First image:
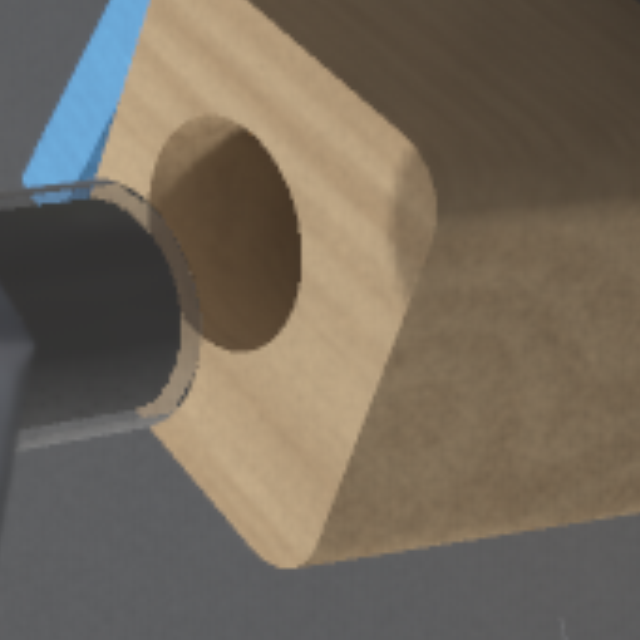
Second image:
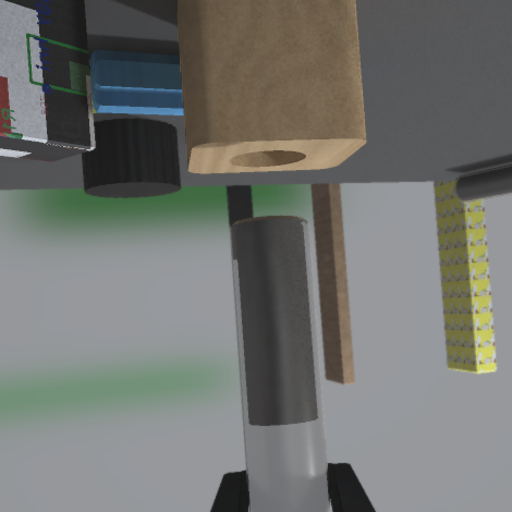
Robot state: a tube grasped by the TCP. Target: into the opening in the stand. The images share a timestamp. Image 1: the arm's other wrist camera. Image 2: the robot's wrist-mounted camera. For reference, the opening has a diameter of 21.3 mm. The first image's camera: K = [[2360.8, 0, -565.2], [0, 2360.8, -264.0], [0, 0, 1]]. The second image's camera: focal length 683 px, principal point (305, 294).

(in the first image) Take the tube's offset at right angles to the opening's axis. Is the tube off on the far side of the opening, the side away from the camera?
No

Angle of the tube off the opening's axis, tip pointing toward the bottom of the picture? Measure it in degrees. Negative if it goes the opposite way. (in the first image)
-2

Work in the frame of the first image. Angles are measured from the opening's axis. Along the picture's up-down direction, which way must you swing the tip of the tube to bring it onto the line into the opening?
Downward

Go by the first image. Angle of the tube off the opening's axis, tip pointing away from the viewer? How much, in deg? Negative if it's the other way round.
+3

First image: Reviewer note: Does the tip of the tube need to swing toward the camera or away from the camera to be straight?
The tip needs to swing 3° toward the camera.

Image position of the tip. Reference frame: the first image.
(124, 300)

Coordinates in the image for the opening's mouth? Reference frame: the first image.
(221, 232)

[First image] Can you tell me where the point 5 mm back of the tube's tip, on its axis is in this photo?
(76, 308)

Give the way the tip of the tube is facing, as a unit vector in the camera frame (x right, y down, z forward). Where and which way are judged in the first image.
[0.91, -0.02, 0.41]

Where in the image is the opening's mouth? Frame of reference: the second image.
(267, 159)

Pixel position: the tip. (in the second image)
(269, 222)

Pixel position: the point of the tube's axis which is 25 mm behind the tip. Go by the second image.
(276, 318)

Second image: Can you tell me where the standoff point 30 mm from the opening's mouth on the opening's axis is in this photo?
(275, 268)

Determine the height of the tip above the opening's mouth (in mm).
19

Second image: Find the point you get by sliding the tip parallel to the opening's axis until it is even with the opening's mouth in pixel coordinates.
(263, 151)

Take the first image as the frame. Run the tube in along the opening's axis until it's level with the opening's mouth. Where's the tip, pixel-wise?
(302, 281)
